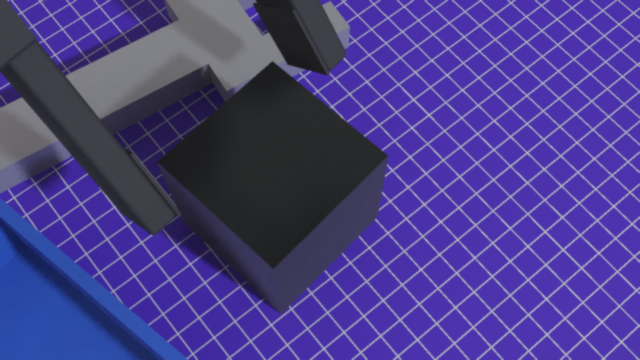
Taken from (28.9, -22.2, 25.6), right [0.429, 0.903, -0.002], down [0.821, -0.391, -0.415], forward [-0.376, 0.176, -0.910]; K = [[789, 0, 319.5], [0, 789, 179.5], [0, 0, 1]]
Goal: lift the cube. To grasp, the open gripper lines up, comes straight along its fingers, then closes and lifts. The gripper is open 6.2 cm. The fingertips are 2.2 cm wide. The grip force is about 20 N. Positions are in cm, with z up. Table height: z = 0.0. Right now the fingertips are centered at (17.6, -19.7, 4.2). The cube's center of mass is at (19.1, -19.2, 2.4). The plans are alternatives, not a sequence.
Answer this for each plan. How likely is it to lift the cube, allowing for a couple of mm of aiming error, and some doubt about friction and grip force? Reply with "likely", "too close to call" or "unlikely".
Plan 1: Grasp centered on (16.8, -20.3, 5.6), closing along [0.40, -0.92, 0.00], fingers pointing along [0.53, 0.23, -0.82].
unlikely
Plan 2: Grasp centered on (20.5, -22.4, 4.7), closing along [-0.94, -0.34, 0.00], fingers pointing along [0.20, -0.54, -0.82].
too close to call
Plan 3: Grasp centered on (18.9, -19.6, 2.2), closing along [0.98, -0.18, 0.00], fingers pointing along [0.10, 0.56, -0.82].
unlikely
